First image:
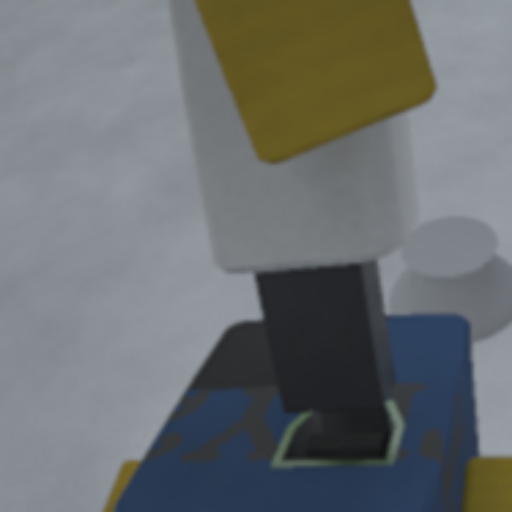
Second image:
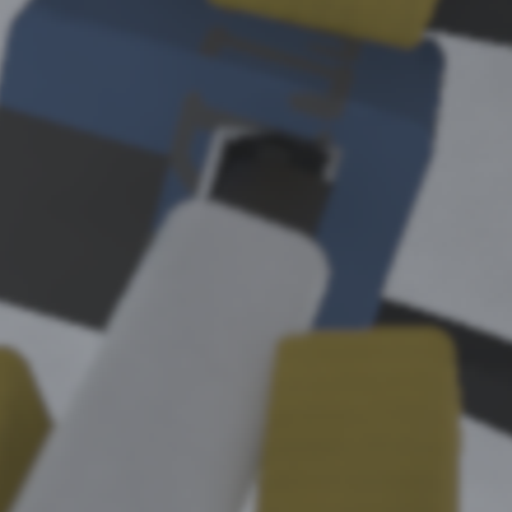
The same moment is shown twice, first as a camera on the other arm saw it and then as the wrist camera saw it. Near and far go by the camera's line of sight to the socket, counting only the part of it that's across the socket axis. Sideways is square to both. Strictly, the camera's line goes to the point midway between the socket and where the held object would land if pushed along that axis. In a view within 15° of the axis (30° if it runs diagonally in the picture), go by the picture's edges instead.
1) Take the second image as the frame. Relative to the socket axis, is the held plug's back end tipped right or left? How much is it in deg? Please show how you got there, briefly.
Tip at (272, 208)
30 mm back along its center line: (152, 478)
If it were straight, that would be at (196, 470)
The difference has a component of 39.8 px left
At about 17.75 px/mm, that's 39.8 / 17.75 = 2.2 mm
Its back end leans asin(2.2 / 30) = 4° that way, so its tip points right
Answer: 4° left

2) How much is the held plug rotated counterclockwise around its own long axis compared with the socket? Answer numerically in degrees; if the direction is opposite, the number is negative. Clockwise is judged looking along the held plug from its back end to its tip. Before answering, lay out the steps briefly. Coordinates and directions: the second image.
Across its tip, its midline runs from (225, 190) to (319, 225)
Matched to the socket, that would run from (224, 191) to (320, 224)
So it's rolled about 1° clockwise
Answer: -1

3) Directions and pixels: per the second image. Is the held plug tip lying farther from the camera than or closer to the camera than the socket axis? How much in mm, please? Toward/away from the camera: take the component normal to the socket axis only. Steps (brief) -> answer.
The second image: tip at (272, 208), socket at (264, 186)
The first image: tip at (345, 390), socket at (343, 432)
Let g be the gap along the axis, d the offset away from the second image's camera, and s the offset to the right in the second image
s ≈ 1.0 mm
In the second image it looks 1.3 mm out along the axis: 0.49 g + 0.87 d - 0.01 s = 1.3
In the first image it looks 3.2 mm out along the axis: 0.84 g + 0.17 d - 0.51 s = 3.2
Solving: g = 4.6 mm, d = -1.1 mm
Answer: 1.1 mm closer

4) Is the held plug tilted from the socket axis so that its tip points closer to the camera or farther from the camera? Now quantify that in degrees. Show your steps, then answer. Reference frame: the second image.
If it were straight, the held plug would be seen about 30° from end-on
It's seen about 33° from end-on
Its back end leans 33 - 30 = 3° farther from the camera, so its tip points closer to the camera
Answer: 3° closer
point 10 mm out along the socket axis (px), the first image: (324, 323)
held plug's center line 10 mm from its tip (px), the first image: (323, 269)
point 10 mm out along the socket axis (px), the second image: (243, 255)
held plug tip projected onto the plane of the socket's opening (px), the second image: (281, 177)
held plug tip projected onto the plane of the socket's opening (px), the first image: (354, 439)

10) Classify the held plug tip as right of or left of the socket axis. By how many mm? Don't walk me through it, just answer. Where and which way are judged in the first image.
0.8 mm right

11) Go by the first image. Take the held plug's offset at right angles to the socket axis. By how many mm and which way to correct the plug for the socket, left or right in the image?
0.8 mm left
